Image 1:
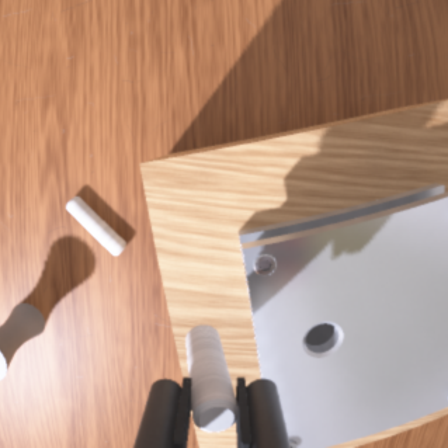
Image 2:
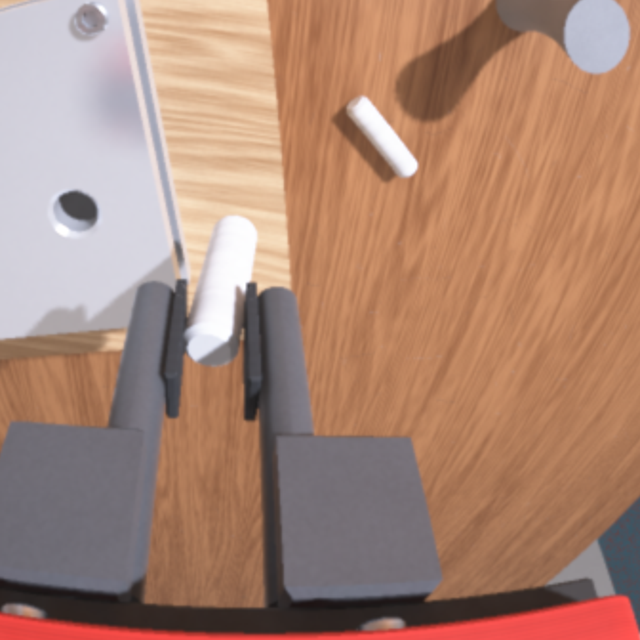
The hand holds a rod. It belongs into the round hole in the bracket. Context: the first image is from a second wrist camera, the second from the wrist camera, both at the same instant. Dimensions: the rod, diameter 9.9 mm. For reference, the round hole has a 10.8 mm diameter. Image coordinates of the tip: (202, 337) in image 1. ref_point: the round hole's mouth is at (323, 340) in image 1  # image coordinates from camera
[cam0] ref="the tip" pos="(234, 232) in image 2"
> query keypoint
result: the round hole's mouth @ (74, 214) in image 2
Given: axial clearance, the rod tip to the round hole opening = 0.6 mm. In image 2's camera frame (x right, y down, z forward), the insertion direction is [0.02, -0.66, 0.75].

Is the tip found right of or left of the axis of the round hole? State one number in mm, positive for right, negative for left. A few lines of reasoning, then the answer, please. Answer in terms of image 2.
Tip at (234, 232), round hole at (74, 214)
Gap along the axis ≈ 0.6 mm
Pushed straight in, it lands at (234, 231)
Its miss has a component of 160.9 px right
Scale that way ≈ 4.43 px/mm
Offset = 160.9 / 4.43 = 36.3 mm
Answer: 36.3
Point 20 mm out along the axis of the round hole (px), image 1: (340, 373)
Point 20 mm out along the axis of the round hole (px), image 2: (51, 264)
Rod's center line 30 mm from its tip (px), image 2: (216, 315)
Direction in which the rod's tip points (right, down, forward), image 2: [0.13, -0.65, 0.75]
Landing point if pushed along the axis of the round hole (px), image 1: (202, 336)
